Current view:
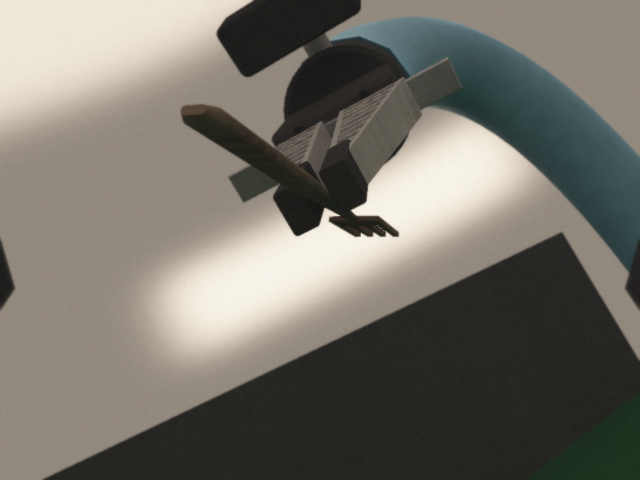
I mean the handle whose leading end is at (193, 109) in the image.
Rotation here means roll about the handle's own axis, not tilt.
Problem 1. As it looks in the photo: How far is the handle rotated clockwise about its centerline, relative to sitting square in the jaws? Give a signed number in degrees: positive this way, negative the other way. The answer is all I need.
25
